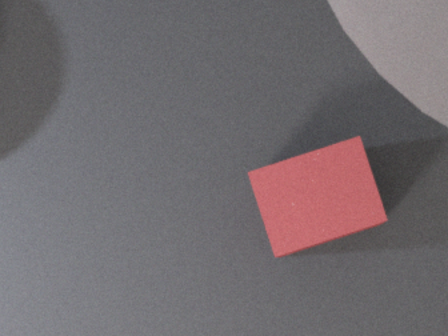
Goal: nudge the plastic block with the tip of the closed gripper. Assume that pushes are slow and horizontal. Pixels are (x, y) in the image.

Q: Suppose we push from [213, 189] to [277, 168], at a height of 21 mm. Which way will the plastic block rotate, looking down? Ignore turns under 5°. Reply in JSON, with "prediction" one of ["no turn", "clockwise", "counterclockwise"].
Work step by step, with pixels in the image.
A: In the image, it goes mostly right.
The center of mass is at [317, 199].
The push's line passes above the center of mass.
Pushing right, above the center of mass, turns it clockwise.
Answer: {"prediction": "clockwise"}
